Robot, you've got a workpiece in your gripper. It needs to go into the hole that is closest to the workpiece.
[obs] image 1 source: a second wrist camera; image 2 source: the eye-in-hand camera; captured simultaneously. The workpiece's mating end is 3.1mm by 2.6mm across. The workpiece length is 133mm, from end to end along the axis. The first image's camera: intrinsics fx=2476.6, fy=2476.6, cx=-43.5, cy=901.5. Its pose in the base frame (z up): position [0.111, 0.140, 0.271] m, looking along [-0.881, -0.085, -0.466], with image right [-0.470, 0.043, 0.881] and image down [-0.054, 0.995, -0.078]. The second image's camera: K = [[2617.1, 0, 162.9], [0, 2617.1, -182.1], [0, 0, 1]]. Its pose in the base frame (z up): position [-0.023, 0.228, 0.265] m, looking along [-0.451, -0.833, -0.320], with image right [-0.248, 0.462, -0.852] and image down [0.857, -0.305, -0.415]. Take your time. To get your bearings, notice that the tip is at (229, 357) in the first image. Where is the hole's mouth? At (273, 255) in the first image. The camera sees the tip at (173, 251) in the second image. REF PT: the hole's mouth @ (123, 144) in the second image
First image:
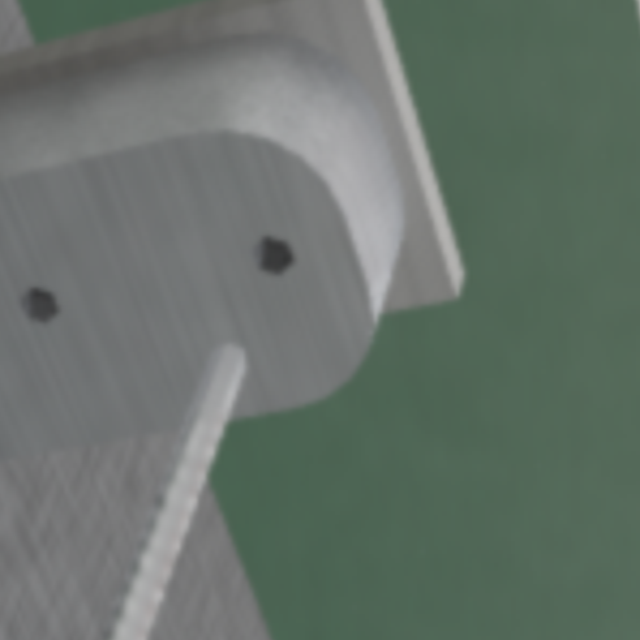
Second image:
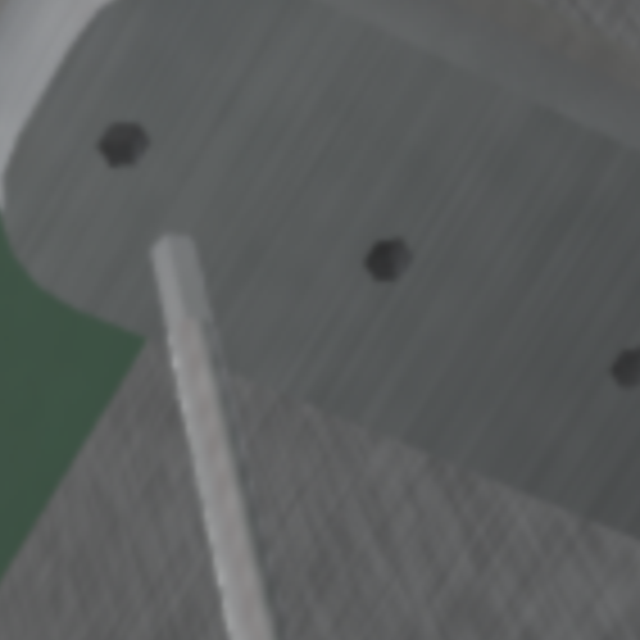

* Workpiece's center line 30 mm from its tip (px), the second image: (239, 545)
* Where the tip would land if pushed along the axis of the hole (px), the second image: (133, 147)

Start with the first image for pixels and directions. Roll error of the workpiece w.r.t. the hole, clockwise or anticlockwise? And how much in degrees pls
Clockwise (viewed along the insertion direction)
Hard to tell from this view: somewhere between 25° clockwise and 3° anticlockwise. I'd look again from closer, or from another side.

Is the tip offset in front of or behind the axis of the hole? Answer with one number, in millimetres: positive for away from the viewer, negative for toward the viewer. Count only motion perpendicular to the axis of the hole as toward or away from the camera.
0.5

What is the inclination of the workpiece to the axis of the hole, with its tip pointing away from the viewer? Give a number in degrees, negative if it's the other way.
5

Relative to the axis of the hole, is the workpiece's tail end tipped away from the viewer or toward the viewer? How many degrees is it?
Toward, 5°
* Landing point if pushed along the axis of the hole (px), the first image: (265, 258)
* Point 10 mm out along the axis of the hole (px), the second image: (149, 212)
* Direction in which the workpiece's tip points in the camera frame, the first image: [0.27, -0.66, 0.70]

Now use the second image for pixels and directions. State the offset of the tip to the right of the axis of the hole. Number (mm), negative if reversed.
0.6

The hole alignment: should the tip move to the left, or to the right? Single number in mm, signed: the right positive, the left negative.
-0.6
